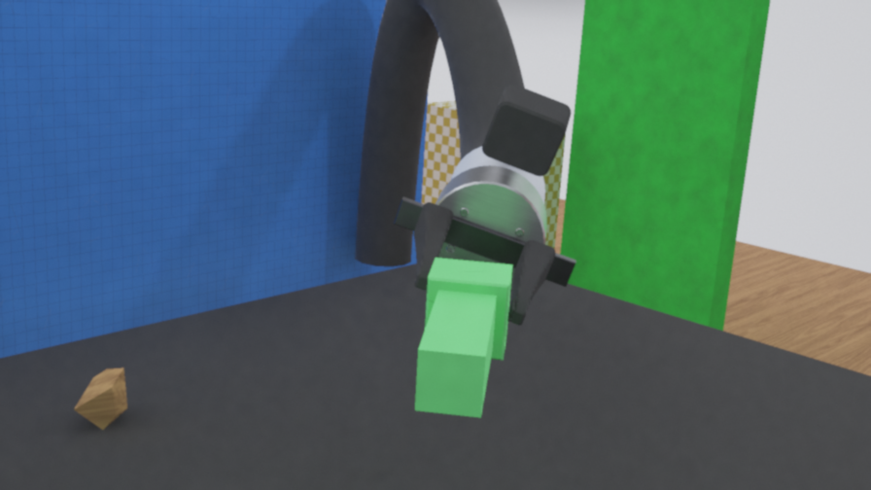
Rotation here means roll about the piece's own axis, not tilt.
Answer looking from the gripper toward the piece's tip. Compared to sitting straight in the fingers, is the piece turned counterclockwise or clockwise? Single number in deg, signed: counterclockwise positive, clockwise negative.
-16
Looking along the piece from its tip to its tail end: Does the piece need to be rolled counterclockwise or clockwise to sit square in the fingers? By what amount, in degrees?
clockwise, 16°
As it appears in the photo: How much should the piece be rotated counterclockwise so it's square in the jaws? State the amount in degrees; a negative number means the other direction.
-16
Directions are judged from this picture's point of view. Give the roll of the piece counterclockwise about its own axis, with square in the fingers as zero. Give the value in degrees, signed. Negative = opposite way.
16
